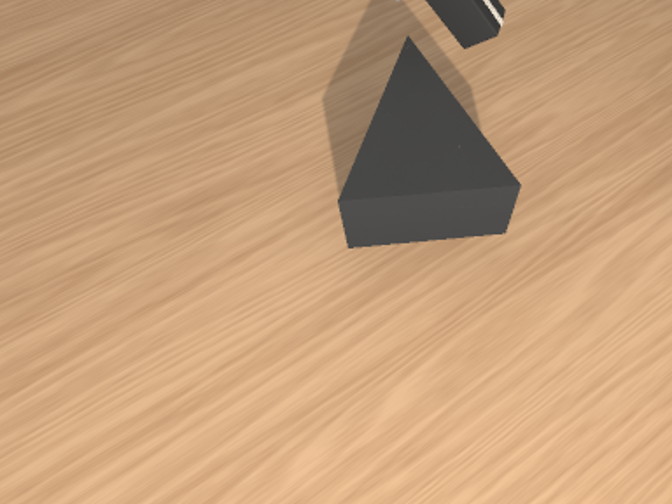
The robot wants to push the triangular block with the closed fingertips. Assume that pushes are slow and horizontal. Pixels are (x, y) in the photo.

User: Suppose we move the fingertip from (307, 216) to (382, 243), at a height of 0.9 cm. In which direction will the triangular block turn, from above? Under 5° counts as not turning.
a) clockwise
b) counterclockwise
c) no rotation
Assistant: b
